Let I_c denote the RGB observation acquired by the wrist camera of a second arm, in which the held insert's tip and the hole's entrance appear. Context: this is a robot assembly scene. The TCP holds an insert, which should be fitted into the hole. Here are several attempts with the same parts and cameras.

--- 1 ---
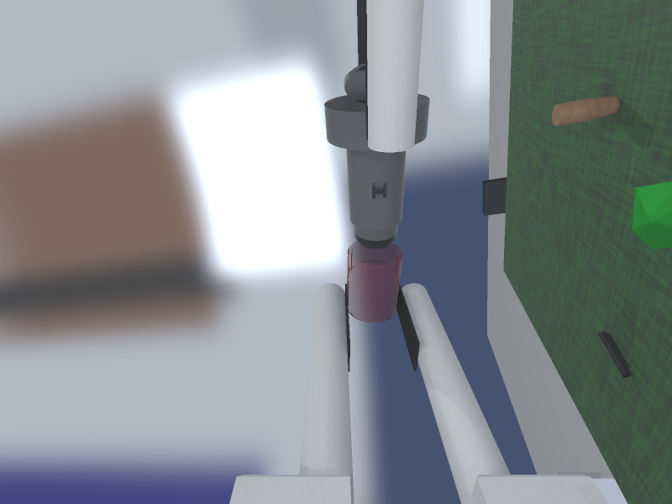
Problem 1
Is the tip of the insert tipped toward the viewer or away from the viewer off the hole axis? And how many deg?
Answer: Away, 1 degree
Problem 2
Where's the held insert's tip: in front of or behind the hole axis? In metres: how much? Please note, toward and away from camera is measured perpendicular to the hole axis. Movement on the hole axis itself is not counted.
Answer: Behind, 0.0007 m
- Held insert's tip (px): x=375, y=239

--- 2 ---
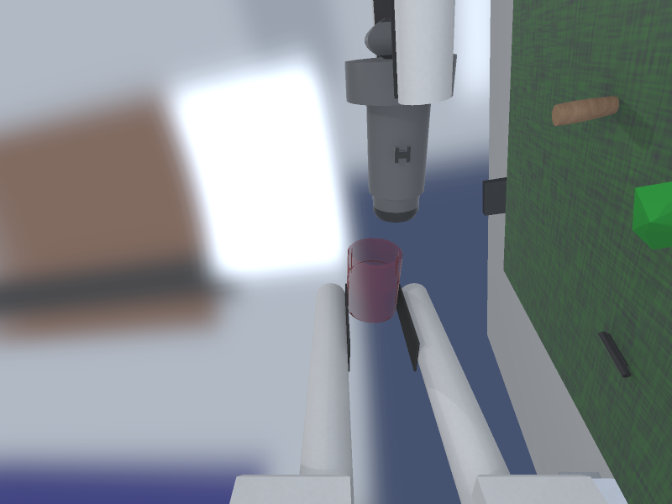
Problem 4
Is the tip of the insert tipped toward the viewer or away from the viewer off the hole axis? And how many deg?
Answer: Toward, 1 degree
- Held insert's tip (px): x=395, y=213

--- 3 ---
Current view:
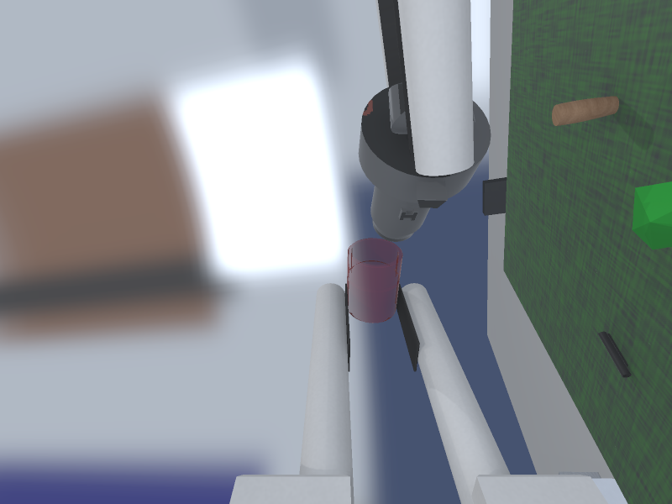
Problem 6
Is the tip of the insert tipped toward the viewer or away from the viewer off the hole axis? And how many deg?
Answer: Away, 32 degrees
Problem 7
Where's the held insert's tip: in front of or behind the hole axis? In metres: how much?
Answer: Behind, 0.0022 m
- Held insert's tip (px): x=393, y=225

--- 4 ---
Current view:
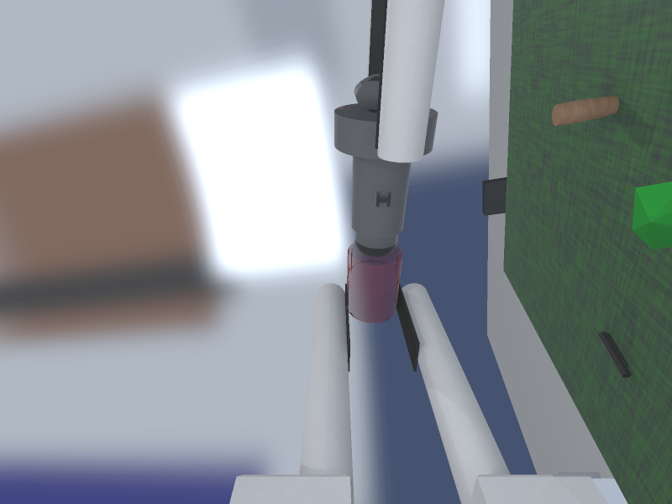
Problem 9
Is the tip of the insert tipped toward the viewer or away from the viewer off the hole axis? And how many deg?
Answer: 0 degrees
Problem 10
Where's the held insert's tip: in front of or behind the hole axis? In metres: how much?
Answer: 0.0000 m
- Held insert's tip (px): x=375, y=246

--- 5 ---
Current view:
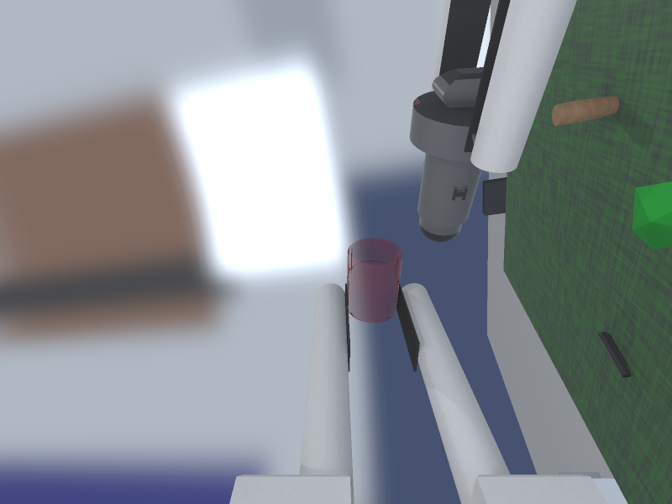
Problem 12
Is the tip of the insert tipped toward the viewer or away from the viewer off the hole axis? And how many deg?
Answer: Away, 10 degrees
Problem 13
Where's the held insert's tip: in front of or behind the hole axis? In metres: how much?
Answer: Behind, 0.0142 m
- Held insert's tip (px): x=438, y=230

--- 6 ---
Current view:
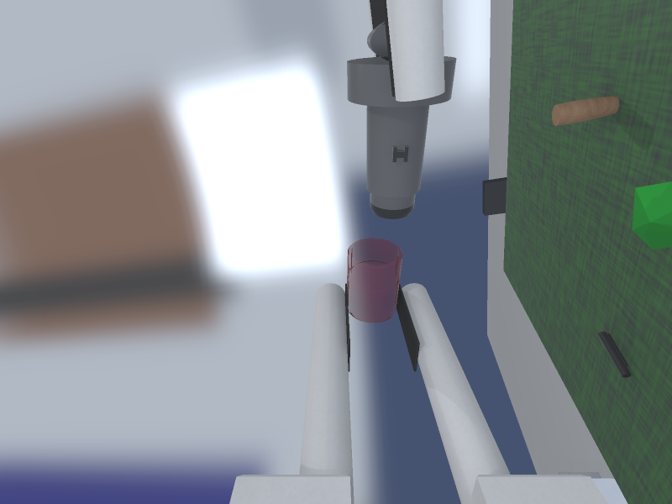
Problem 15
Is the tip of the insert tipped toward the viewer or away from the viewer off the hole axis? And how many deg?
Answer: Away, 1 degree
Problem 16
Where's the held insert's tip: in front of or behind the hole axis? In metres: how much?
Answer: Behind, 0.0043 m
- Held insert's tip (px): x=391, y=210

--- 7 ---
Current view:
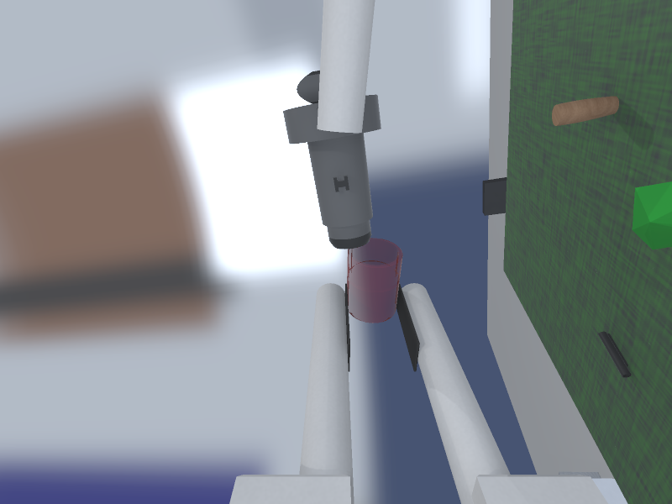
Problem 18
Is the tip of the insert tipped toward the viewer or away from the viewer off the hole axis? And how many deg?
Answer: Toward, 11 degrees
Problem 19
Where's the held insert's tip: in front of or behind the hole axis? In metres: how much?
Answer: In front, 0.0012 m
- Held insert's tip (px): x=351, y=242

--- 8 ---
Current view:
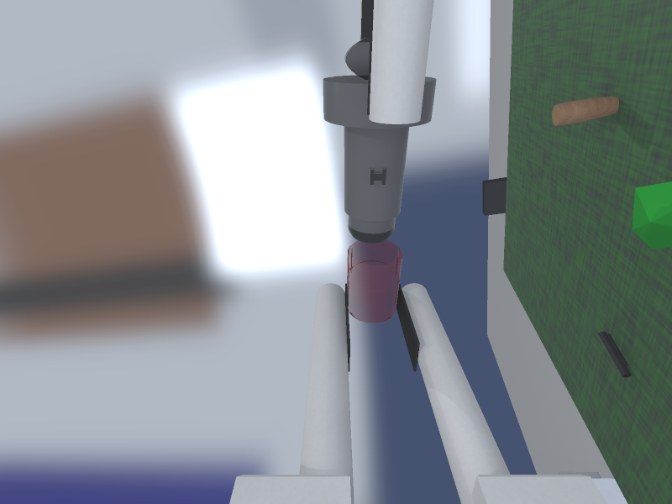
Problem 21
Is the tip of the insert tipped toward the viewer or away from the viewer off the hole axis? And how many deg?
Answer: Toward, 2 degrees
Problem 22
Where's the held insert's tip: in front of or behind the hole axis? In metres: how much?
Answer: In front, 0.0064 m
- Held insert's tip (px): x=371, y=233
